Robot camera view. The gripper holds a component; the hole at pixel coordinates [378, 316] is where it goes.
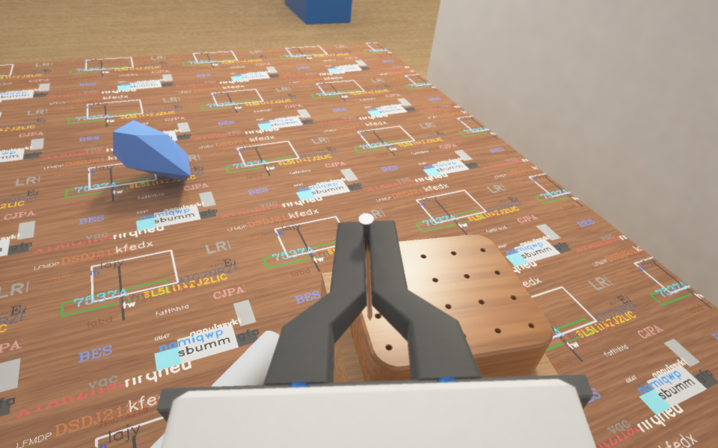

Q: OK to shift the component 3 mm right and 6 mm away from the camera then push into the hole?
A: No. Swing the component's upper end 6° right and 7° away from the camera, pivoting on its tip. Then make that move, and guide it straight in.
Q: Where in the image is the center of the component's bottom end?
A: (370, 320)
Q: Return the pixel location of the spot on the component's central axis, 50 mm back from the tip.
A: (366, 238)
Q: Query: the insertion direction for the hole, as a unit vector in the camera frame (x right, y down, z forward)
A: [-0.09, 0.77, 0.63]
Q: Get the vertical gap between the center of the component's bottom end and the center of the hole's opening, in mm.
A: 3 mm
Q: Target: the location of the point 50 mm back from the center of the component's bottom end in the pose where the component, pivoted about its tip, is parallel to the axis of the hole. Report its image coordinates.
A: (385, 227)
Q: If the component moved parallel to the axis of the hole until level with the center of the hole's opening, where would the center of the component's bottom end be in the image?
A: (369, 324)
